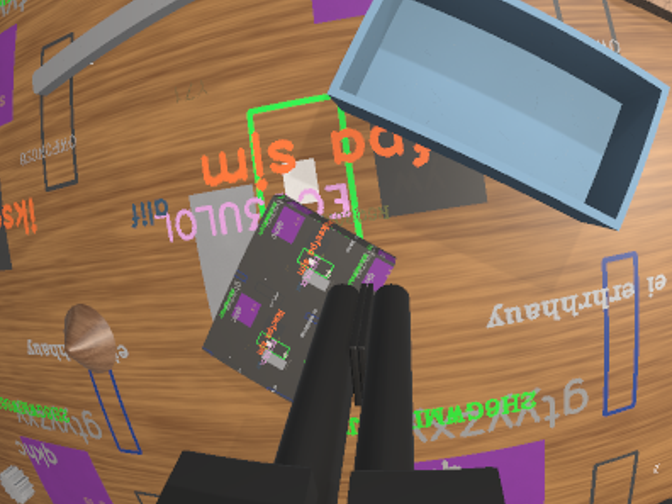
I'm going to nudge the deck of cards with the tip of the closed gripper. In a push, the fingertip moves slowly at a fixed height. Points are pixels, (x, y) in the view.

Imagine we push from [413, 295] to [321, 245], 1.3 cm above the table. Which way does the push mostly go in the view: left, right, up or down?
left

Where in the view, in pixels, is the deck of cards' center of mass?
[294, 306]

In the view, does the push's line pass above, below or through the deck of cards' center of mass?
Above it

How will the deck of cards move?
It slides, and turns counterclockwise by about 35° (seen from above).
